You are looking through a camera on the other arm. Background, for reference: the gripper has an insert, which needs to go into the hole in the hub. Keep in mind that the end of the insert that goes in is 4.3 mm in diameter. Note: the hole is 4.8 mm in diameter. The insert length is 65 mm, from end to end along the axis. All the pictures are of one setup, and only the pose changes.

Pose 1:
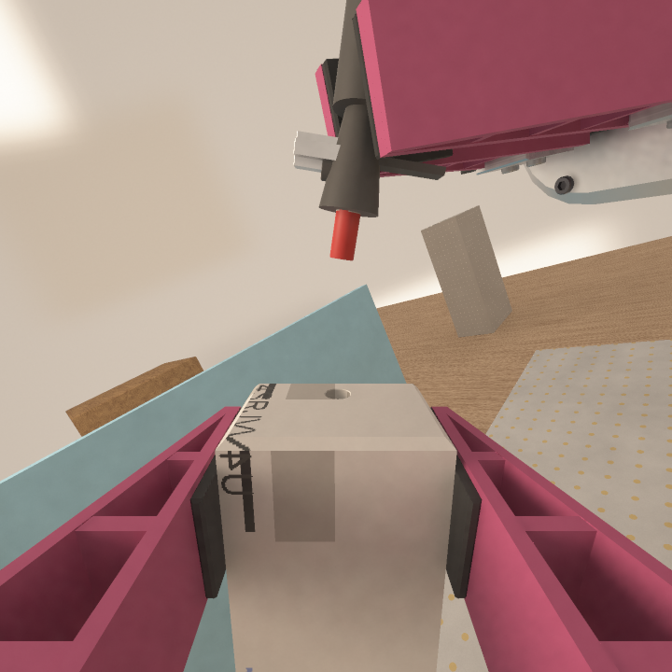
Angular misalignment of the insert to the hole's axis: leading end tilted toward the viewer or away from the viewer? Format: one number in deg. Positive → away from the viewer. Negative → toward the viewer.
1
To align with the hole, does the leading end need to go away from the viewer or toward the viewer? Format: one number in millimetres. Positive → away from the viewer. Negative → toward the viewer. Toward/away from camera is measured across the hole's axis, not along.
-2
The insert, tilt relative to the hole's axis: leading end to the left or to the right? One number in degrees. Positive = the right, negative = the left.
-9
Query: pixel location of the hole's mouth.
(337,393)
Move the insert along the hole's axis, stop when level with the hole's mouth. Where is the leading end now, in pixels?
(341,389)

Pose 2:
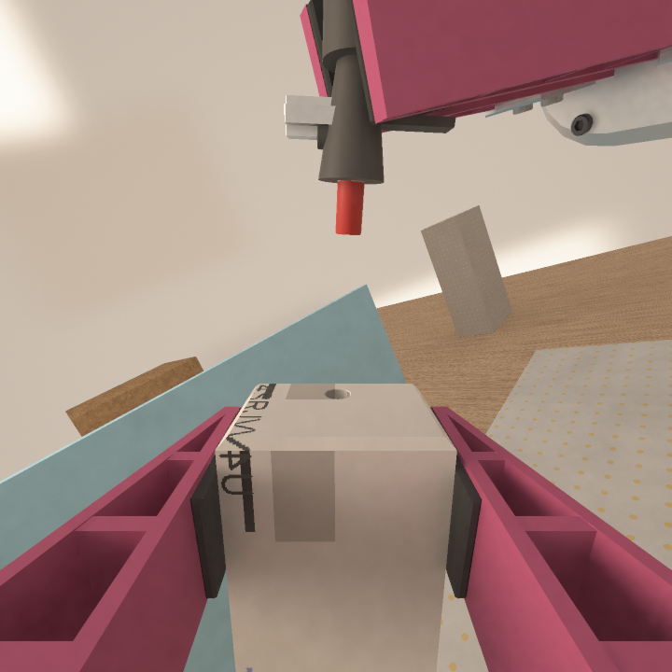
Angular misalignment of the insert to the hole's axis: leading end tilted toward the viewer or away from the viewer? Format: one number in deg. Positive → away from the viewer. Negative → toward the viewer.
7
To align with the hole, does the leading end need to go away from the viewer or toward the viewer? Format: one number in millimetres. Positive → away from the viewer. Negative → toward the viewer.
1
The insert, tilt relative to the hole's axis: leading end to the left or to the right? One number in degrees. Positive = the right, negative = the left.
-3
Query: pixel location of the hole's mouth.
(337,393)
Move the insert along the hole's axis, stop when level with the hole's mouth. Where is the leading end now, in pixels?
(346,396)

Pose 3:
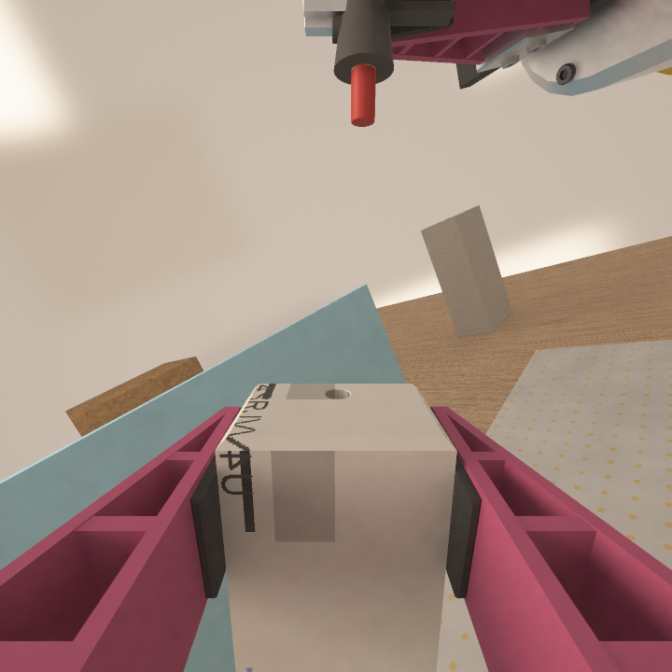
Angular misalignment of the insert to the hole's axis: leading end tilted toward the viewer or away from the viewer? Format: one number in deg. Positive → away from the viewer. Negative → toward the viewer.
0
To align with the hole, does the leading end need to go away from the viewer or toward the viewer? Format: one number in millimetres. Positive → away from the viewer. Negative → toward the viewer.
-8
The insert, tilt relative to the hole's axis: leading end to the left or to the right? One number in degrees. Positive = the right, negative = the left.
0
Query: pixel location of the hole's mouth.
(337,393)
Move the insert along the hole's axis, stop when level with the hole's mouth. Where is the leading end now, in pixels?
(358,379)

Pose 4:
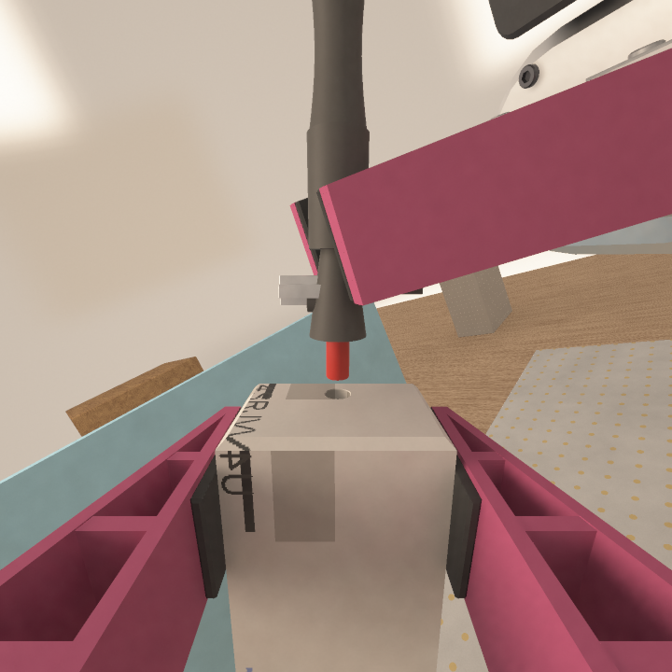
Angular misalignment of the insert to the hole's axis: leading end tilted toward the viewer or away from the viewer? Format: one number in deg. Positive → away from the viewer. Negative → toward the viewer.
0
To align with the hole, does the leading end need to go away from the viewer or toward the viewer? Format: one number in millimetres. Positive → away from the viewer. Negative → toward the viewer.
0
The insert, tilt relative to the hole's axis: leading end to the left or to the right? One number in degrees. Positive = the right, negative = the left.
0
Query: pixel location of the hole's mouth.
(337,393)
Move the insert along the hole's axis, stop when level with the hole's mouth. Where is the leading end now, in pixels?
(337,393)
